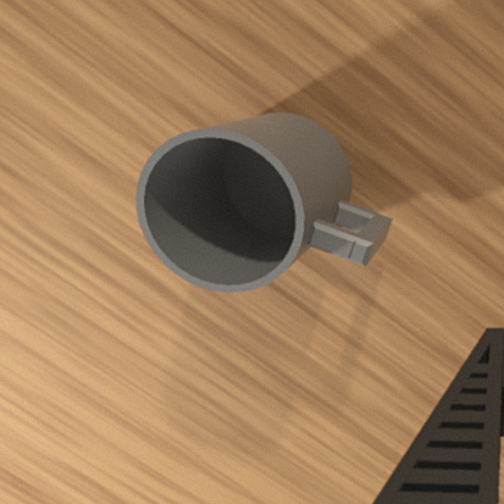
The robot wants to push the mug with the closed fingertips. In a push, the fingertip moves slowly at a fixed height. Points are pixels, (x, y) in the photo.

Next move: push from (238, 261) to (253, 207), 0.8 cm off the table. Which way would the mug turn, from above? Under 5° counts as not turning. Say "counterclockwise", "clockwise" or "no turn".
clockwise
